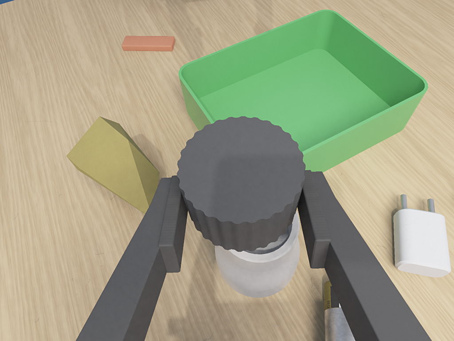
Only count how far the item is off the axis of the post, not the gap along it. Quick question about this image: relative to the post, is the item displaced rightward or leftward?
It's displaced leftward.
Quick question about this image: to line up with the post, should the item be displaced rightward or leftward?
It should be displaced rightward.
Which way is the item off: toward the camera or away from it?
Toward the camera, 3.5 mm.
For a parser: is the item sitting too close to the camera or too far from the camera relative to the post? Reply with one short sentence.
It is too close to the camera.
